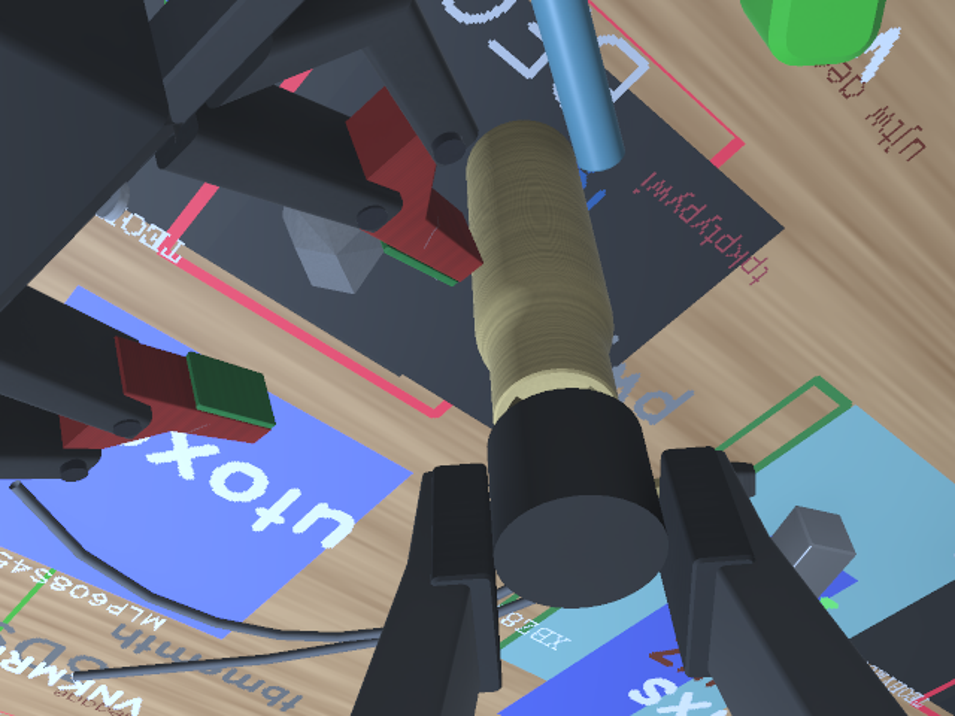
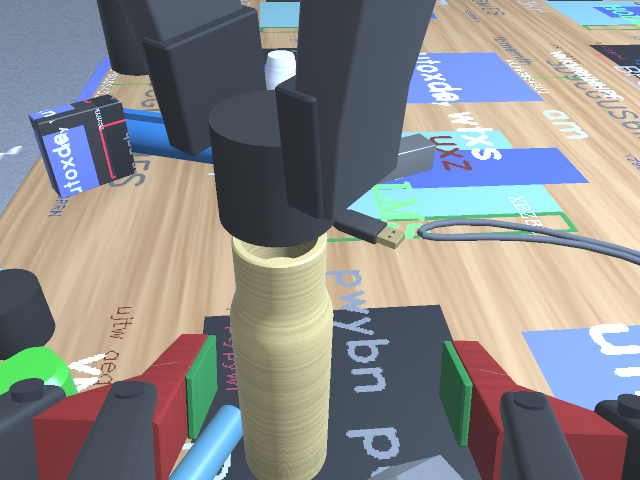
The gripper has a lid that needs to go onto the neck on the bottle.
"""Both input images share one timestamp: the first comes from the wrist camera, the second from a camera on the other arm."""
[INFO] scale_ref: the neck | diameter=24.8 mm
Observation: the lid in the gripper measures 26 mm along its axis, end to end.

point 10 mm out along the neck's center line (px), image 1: (562, 455)
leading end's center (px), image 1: (564, 445)
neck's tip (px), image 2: (279, 235)
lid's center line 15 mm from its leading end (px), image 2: (276, 159)
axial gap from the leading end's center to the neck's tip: 6.7 mm
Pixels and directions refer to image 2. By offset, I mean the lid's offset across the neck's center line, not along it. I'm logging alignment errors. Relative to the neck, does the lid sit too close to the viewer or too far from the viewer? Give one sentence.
It sits too far from the viewer.
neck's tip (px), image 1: (557, 419)
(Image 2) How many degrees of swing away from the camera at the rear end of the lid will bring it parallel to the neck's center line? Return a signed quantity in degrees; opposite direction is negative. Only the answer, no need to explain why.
0
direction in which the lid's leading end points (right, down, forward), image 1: [-0.04, -0.63, 0.77]
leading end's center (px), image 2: (278, 212)
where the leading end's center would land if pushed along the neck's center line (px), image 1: (561, 421)
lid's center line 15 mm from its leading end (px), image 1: (573, 504)
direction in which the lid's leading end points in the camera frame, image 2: [-0.02, 0.79, 0.61]
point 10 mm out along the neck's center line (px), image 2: (278, 203)
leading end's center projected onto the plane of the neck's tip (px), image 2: (279, 233)
